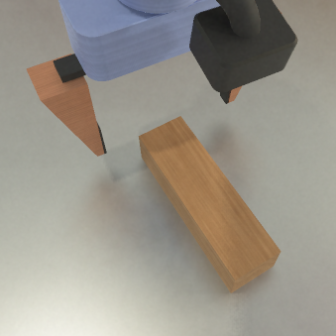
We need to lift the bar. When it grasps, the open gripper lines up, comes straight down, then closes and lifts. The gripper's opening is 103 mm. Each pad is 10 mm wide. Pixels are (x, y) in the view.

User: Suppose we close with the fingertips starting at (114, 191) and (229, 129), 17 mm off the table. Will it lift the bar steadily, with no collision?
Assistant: Yes.
